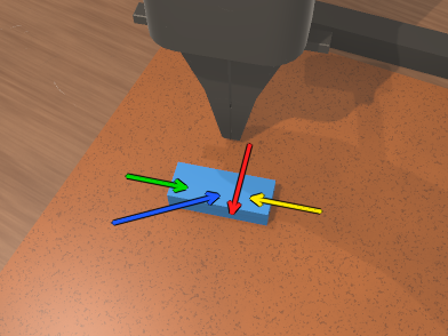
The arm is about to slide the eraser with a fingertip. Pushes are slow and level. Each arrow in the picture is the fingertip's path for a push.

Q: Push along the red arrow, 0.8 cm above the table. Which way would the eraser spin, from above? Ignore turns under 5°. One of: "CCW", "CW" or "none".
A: CW
